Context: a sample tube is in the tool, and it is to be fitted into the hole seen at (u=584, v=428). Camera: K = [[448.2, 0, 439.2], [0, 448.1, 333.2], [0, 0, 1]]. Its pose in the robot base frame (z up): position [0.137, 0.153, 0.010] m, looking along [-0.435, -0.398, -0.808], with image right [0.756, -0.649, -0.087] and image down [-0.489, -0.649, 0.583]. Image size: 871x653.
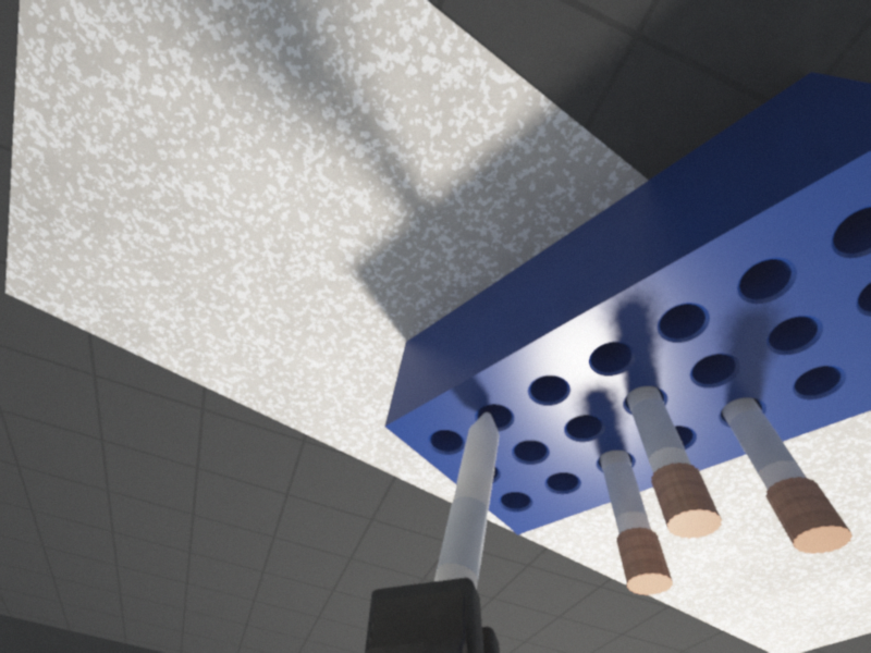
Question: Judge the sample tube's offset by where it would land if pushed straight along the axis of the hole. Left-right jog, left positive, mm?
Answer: -32.7 mm
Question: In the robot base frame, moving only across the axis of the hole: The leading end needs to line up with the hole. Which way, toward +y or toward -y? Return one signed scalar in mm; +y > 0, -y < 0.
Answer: -25.3
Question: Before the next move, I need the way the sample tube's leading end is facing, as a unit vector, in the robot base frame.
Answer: [0.06, -0.13, -0.99]
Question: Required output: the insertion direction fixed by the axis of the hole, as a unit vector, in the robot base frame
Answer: [0.00, 0.00, -1.00]
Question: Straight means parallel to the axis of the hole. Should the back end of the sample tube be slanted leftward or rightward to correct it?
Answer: It should be slanted rightward.
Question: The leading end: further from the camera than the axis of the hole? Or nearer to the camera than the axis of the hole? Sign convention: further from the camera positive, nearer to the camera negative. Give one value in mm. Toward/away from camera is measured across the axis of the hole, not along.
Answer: -10.7
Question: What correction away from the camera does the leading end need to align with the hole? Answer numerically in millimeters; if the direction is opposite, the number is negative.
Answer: 10.7
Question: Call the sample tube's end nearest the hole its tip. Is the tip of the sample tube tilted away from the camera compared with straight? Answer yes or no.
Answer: yes
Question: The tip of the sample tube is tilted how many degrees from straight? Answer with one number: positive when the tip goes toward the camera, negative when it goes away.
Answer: -5°
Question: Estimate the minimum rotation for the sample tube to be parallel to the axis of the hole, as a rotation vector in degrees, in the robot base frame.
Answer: [7, 4, 0]
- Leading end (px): [487, 415]
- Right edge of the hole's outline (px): [602, 427]
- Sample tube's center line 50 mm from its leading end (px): [462, 545]
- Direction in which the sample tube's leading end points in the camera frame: [0.21, -0.53, 0.82]
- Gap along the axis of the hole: 0.3 mm
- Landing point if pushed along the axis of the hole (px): [487, 414]
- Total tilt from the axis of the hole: 8 deg
